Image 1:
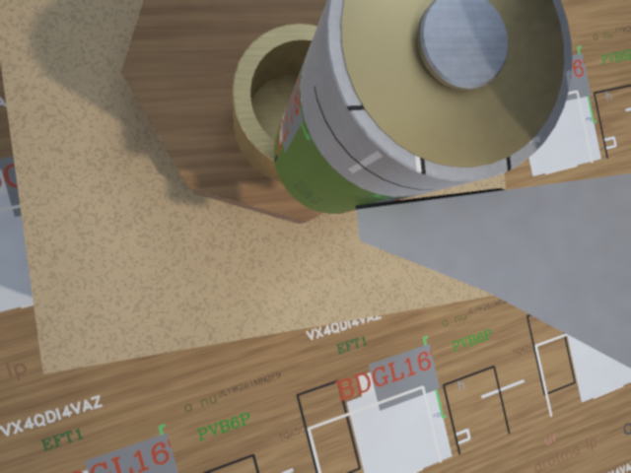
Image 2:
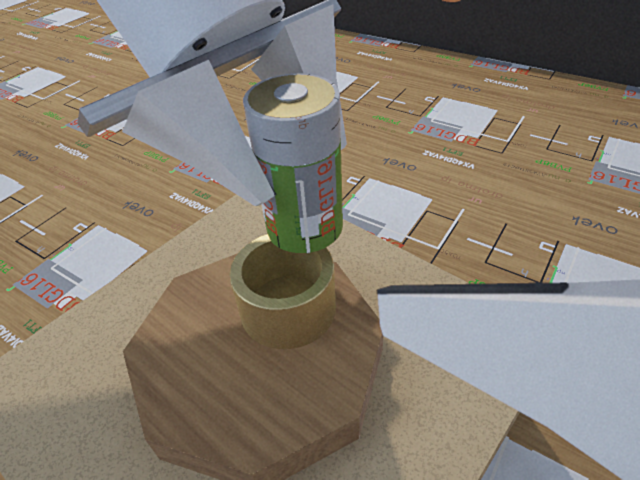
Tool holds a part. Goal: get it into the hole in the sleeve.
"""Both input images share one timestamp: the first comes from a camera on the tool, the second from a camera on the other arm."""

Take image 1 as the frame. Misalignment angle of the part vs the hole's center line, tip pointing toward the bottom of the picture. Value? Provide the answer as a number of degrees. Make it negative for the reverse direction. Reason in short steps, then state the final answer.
Tip at (332, 155)
50 mm back along its center line: (417, 81)
If it were straight, that would be at (417, 83)
The difference has a component of 1.6 px toward the top of the picture
At about 6.71 px/mm, that's 1.6 / 6.71 = 0.2 mm
Its upper end leans asin(0.2 / 50) = 0° that way
=> 0

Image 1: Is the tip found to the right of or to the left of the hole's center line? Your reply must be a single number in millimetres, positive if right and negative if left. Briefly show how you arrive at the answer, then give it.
Tip at (332, 155), hole at (308, 97)
Gap along the axis ≈ 7.4 mm
Pushed straight in, it lands at (326, 160)
Its miss has a component of 18.1 px right
Scale that way ≈ 3.29 px/mm
Offset = 18.1 / 3.29 = 5.5 mm
=> 5.5

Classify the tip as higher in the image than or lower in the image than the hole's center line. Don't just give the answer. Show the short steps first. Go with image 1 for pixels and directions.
Tip at (332, 155), hole at (308, 97)
Gap along the axis ≈ 7.4 mm
Pushed straight in, it lands at (326, 160)
Its miss has a component of 62.2 px toward the bottom of the picture
Scale that way ≈ 3.36 px/mm
Offset = 62.2 / 3.36 = 18.5 mm
=> Lower
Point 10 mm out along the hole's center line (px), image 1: (315, 83)
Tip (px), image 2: (304, 226)
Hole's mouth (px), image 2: (281, 267)
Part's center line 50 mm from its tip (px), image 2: (294, 123)
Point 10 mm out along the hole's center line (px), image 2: (279, 250)
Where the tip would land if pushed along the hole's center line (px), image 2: (305, 238)

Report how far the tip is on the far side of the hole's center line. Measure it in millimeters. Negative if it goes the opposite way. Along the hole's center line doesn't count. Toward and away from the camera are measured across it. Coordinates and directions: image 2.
15.3

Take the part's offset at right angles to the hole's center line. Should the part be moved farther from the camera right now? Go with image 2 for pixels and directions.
No
